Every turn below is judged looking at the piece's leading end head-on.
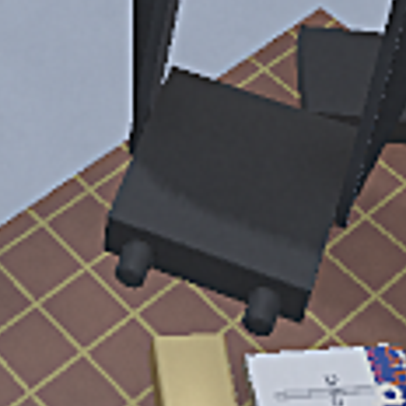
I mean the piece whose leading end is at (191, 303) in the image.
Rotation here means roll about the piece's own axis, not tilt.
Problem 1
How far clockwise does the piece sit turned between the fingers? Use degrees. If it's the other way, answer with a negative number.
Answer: +1
